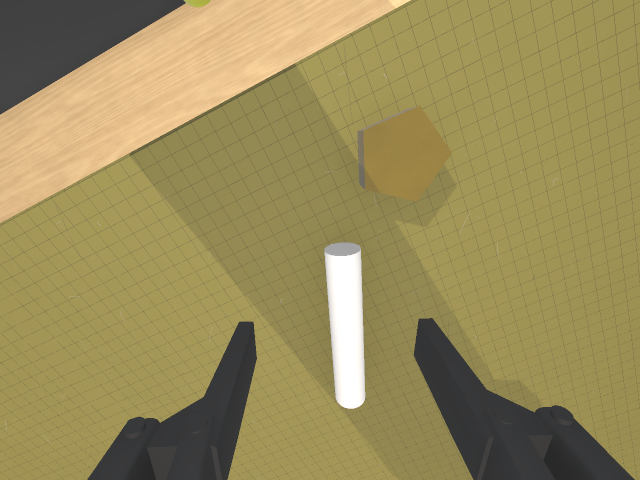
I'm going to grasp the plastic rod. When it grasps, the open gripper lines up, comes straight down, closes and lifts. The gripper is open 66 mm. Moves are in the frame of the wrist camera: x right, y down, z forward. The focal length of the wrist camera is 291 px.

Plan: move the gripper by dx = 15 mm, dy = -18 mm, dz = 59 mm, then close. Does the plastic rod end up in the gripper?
Yes

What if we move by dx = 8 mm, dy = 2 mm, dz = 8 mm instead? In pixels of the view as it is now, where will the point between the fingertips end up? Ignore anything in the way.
[353, 337]

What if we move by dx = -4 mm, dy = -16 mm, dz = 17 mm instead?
[324, 293]

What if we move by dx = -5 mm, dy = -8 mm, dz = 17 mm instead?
[322, 309]

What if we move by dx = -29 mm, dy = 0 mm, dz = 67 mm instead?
[285, 303]

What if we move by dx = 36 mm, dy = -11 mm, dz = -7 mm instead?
[430, 318]

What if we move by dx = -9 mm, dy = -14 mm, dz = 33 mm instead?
[315, 290]

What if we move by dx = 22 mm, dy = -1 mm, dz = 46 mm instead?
[370, 309]

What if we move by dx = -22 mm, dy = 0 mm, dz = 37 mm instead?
[291, 316]
